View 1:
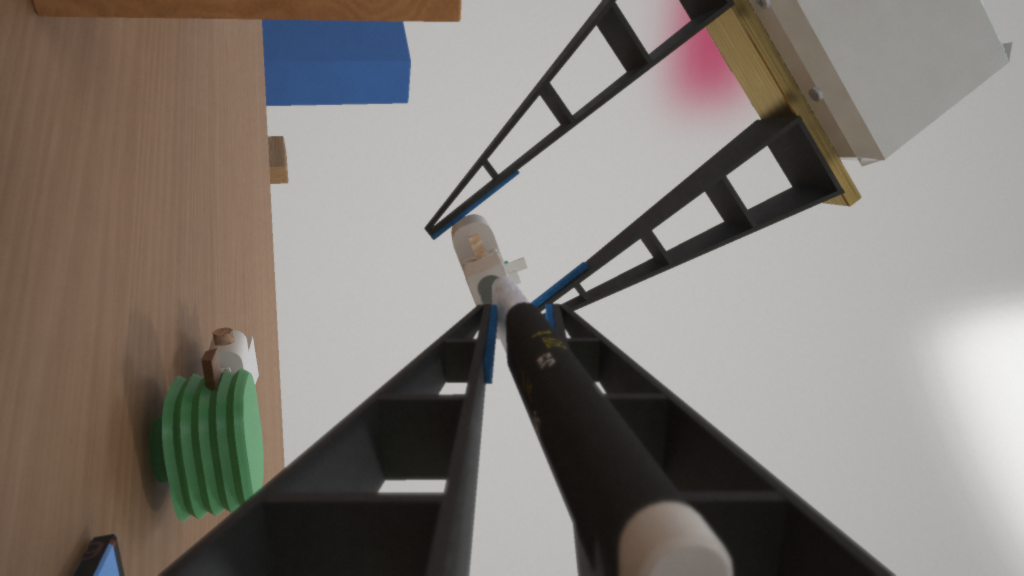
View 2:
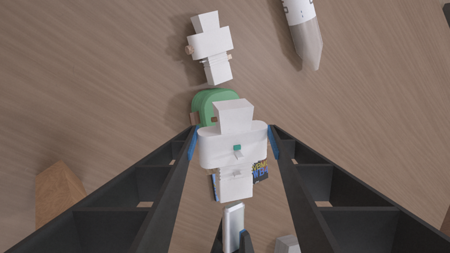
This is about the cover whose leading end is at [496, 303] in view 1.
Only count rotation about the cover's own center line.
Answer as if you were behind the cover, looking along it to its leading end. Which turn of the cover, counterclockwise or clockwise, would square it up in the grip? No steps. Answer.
Clockwise
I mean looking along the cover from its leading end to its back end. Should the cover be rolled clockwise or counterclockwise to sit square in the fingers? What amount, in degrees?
Counterclockwise, 17 deg
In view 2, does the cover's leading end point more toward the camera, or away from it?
Away
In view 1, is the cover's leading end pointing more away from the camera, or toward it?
Toward
